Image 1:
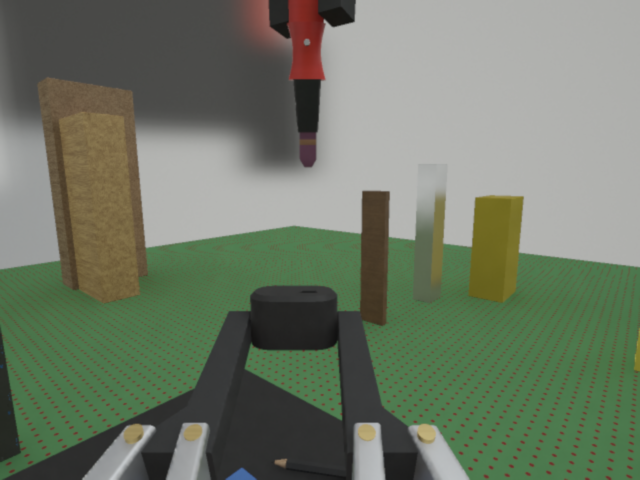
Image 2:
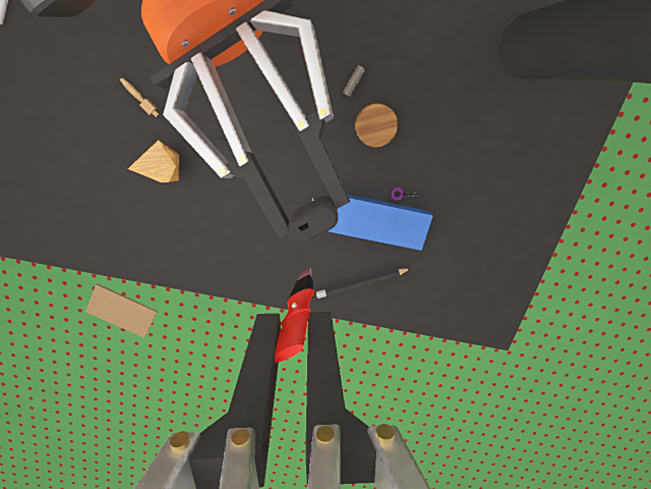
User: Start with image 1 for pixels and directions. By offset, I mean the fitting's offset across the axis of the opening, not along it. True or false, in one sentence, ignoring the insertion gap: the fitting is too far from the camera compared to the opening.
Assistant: True, it is too far from the camera.
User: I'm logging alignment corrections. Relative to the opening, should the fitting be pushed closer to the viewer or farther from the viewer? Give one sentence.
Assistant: It should be pushed closer to the viewer.
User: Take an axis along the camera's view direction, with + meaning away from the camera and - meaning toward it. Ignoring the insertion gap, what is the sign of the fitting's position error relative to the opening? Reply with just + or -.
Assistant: +
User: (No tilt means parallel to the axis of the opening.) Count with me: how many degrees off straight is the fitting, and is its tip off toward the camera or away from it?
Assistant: 6 degrees, away from the camera.
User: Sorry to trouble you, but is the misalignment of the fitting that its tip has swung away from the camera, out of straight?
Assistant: Yes
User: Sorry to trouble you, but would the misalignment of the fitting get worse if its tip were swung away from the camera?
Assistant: Yes
